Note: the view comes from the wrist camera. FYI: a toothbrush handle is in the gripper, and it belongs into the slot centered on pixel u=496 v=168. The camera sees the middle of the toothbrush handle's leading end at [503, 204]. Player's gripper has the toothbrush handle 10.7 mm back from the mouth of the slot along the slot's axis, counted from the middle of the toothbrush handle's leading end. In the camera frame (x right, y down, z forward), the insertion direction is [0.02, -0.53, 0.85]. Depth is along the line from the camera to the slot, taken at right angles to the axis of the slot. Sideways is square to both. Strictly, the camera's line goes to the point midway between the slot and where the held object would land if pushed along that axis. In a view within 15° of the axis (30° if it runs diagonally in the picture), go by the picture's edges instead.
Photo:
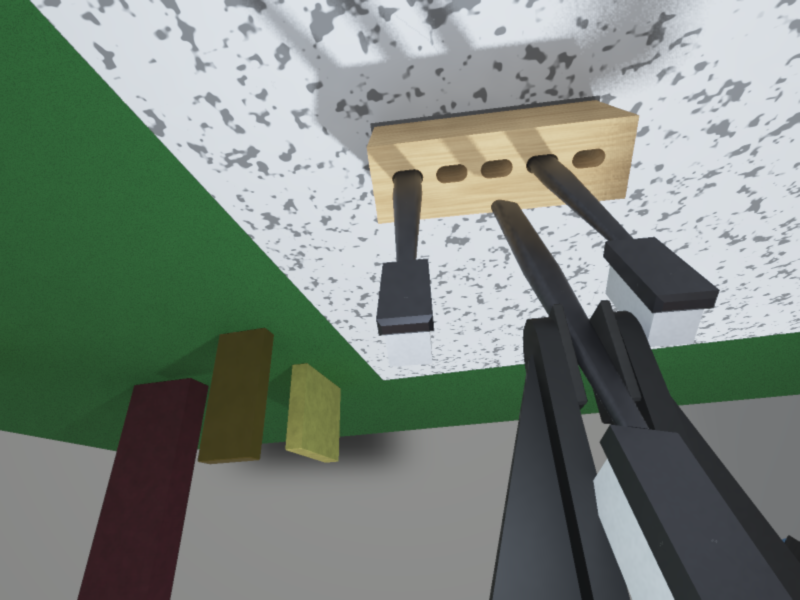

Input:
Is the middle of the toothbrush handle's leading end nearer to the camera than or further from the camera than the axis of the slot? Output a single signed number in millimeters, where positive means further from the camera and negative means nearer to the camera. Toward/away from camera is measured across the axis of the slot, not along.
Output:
9.4
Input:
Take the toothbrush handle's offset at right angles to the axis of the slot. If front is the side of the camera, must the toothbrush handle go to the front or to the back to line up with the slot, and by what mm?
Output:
To the front, 9.4 mm.
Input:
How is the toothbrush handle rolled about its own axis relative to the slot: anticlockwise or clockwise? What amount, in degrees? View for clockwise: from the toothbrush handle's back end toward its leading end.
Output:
15° clockwise
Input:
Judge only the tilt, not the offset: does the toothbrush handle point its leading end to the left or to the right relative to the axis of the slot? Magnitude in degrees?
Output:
0°
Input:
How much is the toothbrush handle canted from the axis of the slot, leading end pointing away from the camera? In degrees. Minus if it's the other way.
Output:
0
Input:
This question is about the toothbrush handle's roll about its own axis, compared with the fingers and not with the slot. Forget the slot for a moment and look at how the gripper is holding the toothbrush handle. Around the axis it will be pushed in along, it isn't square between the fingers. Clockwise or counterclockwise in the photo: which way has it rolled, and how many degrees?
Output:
clockwise, 15 degrees
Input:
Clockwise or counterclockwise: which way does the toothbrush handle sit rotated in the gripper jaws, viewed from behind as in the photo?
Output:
Clockwise
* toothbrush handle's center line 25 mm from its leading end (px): [517, 229]
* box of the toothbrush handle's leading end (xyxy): [494, 199, 511, 208]
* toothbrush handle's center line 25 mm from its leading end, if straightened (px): [517, 229]
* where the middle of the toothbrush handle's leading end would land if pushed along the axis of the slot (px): [498, 195]
